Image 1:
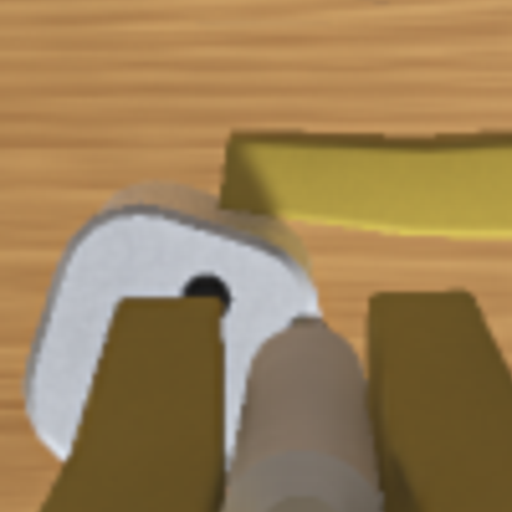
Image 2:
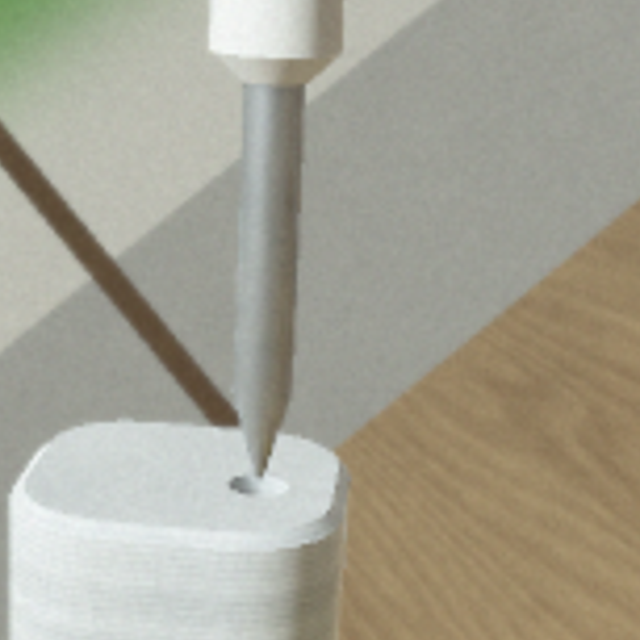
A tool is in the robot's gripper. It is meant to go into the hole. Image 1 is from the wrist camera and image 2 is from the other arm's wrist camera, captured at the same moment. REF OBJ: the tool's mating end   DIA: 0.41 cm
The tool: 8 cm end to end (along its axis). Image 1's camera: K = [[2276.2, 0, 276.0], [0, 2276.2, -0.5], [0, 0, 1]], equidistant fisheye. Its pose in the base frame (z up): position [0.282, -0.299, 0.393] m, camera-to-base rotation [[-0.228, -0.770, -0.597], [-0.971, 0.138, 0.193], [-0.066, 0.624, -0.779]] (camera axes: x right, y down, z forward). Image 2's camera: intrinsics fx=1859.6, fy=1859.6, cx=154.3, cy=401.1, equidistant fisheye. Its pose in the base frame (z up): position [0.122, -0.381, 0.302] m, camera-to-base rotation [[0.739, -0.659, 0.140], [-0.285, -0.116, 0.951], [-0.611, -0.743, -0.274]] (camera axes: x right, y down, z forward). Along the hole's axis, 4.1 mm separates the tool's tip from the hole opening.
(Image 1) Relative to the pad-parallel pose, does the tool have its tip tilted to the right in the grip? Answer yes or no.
Yes

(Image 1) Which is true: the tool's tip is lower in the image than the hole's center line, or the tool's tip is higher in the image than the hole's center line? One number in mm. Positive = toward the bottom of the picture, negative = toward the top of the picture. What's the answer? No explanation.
2.0

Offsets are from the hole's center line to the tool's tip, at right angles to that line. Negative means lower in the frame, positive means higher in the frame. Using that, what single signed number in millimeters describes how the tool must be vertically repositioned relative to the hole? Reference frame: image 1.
+2.0 mm

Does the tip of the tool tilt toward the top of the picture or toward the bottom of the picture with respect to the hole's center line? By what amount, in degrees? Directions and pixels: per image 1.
0 degrees

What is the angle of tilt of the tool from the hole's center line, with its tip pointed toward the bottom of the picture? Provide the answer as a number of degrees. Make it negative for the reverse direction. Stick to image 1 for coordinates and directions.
0
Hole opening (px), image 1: (206, 299)
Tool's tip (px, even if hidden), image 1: (307, 327)
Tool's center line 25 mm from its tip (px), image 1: (306, 373)
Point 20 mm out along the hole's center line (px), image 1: (198, 329)
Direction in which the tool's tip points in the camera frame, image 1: [0.02, 0.01, 1.00]
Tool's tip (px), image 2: (258, 476)
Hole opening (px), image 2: (258, 485)
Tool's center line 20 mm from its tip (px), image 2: (270, 194)
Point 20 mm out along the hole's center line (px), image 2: (271, 225)
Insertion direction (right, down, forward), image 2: [-0.03, 0.95, 0.31]
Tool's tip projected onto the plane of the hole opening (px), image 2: (256, 531)
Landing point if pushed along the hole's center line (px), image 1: (306, 321)
